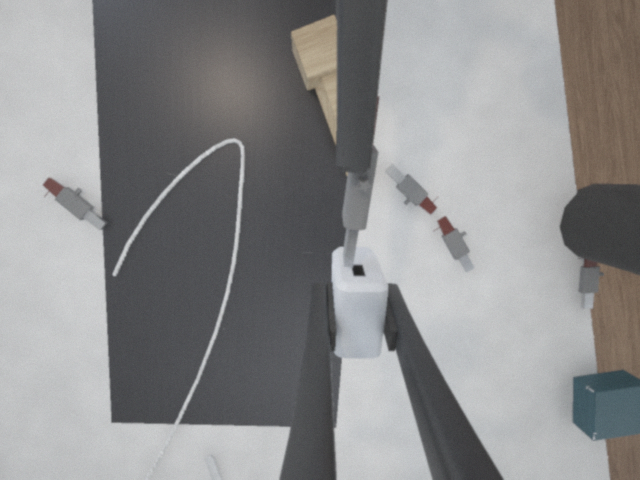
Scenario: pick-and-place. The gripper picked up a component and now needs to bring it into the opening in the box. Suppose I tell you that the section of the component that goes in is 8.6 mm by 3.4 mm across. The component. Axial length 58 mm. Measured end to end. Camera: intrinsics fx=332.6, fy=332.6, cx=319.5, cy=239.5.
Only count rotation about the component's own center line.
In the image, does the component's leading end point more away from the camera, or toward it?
away
